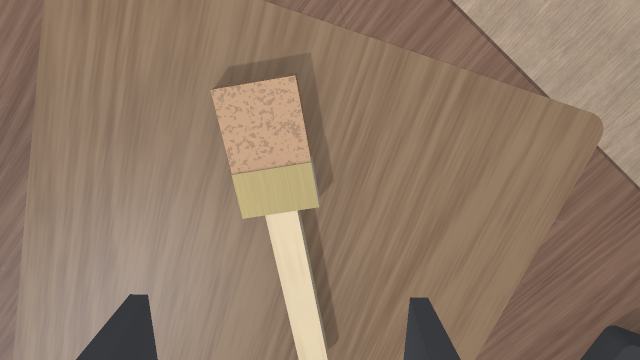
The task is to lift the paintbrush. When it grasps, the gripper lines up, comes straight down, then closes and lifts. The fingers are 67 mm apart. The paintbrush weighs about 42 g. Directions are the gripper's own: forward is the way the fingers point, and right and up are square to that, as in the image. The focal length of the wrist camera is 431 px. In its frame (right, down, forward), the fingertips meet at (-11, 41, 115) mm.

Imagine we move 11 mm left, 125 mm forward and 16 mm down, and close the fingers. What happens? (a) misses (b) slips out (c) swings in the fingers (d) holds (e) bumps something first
d

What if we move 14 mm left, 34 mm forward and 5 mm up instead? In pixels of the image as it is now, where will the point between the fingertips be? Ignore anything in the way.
(247, 251)

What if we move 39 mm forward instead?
(289, 256)
